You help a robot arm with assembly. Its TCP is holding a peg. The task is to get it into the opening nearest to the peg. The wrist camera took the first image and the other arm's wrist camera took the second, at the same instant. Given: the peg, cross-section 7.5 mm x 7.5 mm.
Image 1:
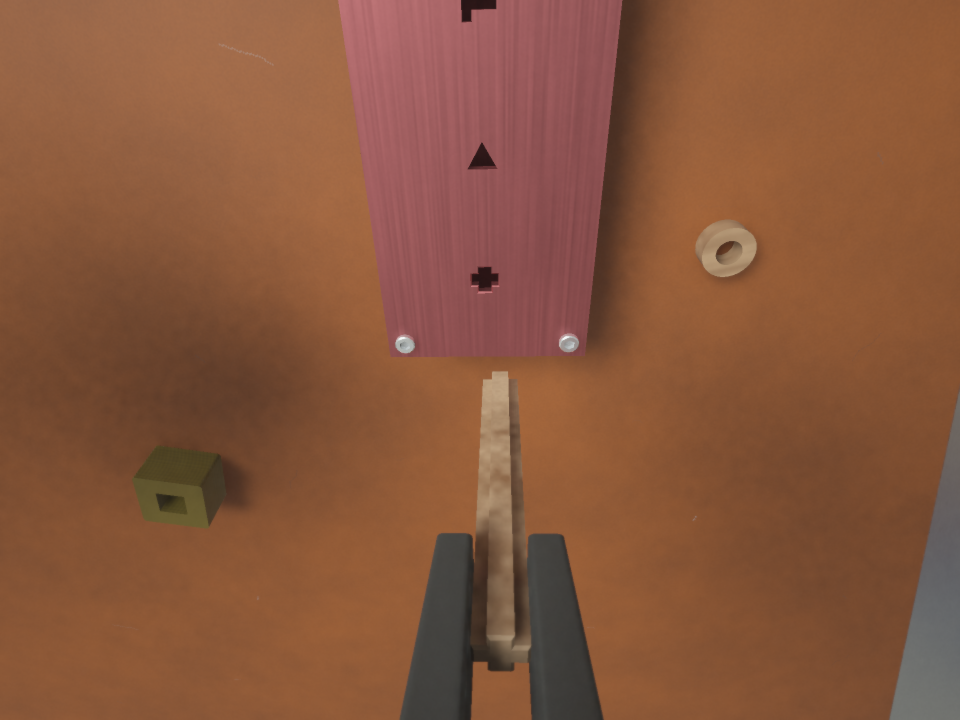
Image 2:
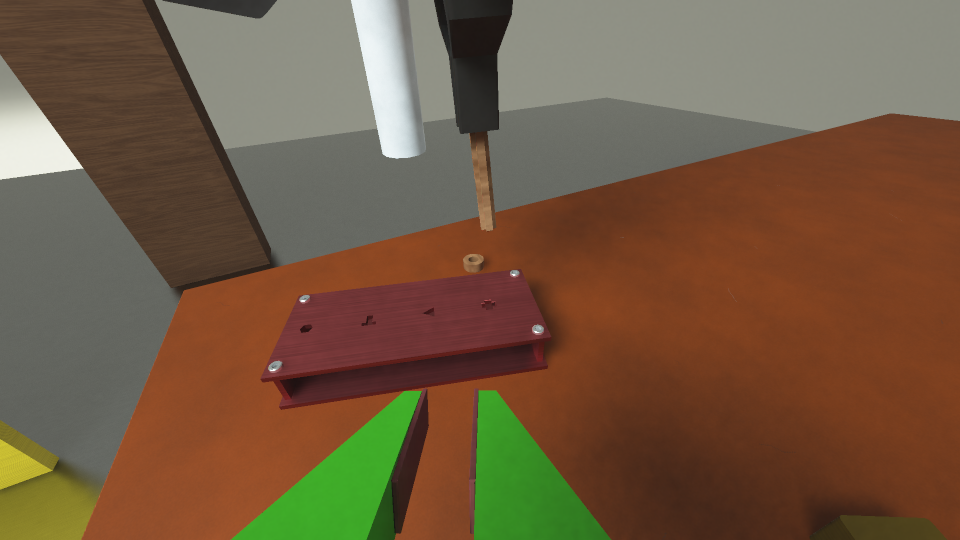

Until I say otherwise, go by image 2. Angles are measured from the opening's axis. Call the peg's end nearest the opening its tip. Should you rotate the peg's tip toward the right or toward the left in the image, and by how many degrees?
Toward the left, 4°
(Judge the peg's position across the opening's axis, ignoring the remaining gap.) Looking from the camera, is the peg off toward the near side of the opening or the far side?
Far side
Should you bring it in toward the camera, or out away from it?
In toward the camera
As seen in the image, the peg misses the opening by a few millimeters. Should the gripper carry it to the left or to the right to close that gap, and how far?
To the left, 1.0 mm
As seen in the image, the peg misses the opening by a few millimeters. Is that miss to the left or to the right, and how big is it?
To the right, 1.0 mm
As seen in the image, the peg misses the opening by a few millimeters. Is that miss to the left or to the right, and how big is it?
To the right, 1.0 mm
